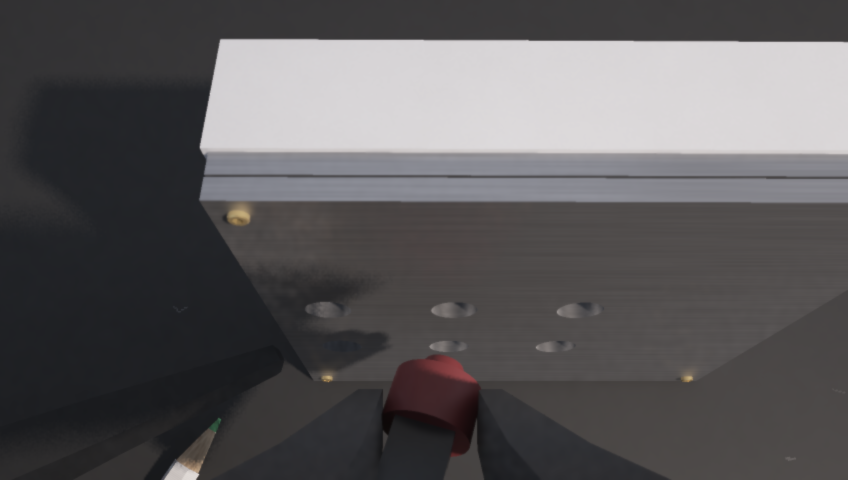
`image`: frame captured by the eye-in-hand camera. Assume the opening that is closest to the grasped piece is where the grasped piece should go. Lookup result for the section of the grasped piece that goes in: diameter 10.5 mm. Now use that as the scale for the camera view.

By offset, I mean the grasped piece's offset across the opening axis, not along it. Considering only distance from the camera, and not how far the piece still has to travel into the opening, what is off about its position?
It is too far from the camera
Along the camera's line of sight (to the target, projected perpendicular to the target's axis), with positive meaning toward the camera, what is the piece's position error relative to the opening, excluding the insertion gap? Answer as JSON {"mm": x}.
{"mm": -3.3}
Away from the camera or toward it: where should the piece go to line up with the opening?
Toward it
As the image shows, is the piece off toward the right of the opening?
No
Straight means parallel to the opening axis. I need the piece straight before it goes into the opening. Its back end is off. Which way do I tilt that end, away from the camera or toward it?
Away from the camera.
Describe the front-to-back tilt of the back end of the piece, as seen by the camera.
Leaning toward the camera
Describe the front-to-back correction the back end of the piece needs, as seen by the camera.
Leaning away from the camera
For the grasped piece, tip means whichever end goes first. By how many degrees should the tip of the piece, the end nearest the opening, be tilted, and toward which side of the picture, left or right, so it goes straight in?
14.9° to the left
